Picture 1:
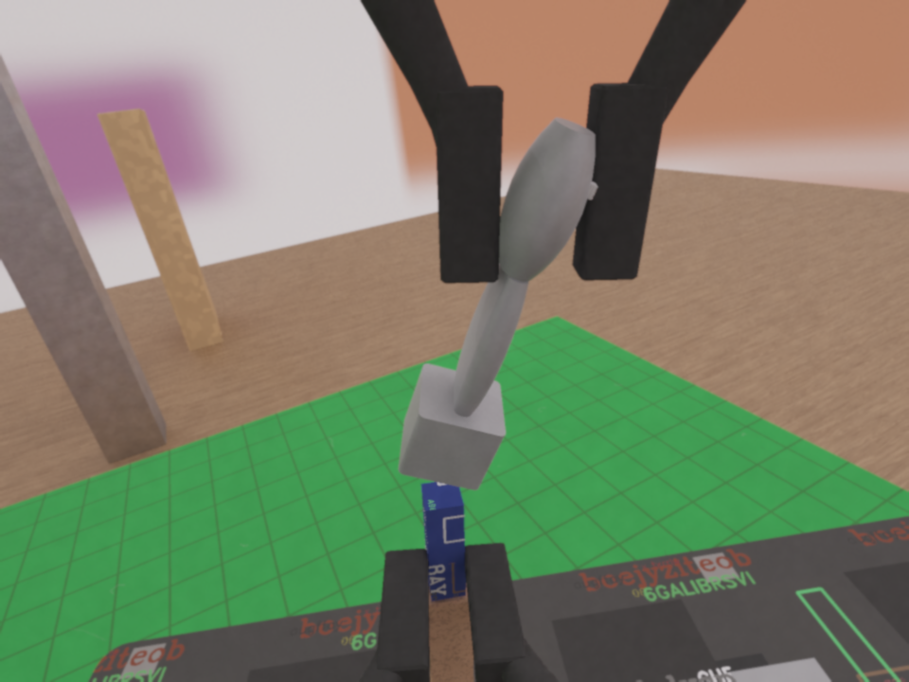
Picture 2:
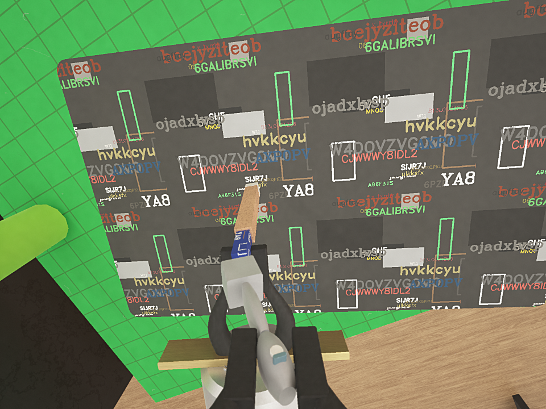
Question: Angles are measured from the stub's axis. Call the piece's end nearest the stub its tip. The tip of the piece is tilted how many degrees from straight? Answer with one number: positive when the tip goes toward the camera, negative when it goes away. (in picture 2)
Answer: +2°
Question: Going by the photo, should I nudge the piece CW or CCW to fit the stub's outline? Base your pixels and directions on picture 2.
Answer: Nudge it 9° CCW.
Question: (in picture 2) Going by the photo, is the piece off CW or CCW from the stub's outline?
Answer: It's off 9° CW.
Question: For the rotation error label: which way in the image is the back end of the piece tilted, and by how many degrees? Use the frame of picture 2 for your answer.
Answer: Right, 20°
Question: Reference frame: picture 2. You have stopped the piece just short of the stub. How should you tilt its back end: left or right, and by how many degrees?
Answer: Left, 20°
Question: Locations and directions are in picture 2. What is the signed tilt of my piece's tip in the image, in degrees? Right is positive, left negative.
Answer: -20°
